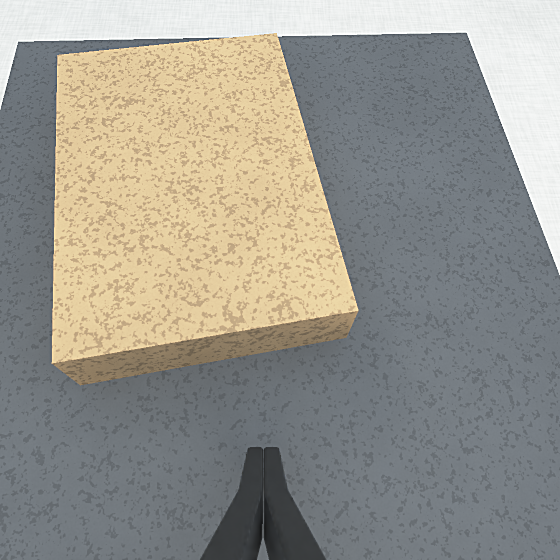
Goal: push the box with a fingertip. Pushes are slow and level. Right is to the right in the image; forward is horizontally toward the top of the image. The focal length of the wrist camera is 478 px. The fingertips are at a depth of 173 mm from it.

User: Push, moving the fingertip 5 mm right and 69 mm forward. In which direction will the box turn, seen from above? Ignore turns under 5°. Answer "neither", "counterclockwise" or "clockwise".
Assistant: counterclockwise

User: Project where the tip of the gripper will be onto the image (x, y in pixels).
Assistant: (276, 299)

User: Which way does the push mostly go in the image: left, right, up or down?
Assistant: up
